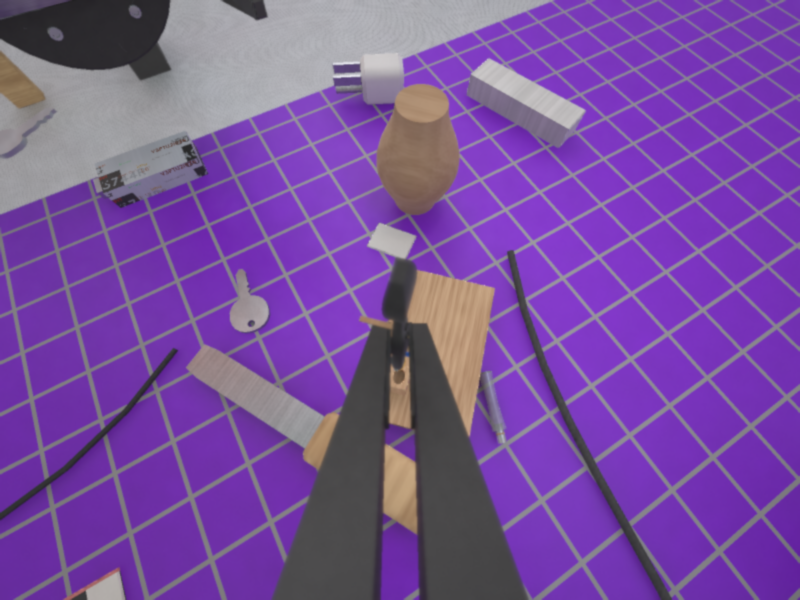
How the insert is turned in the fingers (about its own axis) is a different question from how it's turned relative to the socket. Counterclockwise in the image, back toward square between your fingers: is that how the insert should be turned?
Yes
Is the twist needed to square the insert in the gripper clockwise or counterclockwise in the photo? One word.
counterclockwise
